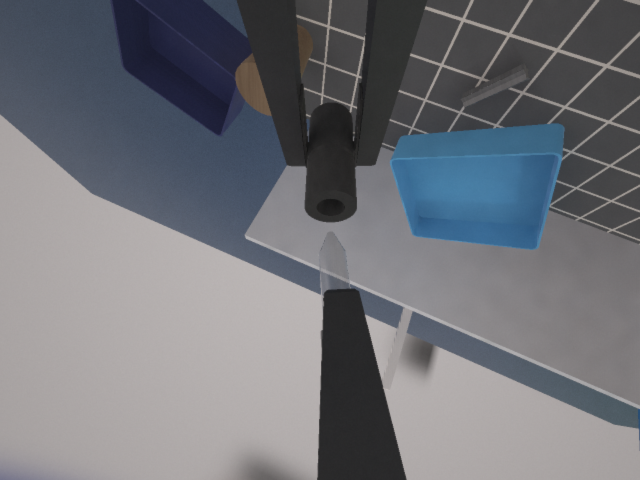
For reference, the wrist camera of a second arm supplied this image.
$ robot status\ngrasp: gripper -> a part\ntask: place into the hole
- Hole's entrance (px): (330, 207)
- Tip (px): (330, 233)
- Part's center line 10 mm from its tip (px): (333, 262)
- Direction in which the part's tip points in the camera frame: [-0.06, -0.86, 0.51]
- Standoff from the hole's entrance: 7 mm
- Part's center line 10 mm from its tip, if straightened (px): (330, 262)
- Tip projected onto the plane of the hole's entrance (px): (330, 215)
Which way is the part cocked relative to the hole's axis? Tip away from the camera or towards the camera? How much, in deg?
0 degrees
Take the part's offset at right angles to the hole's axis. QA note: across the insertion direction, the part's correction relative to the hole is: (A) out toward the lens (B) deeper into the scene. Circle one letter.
A
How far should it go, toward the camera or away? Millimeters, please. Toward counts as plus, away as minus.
+4 mm
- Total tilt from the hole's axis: 5 degrees
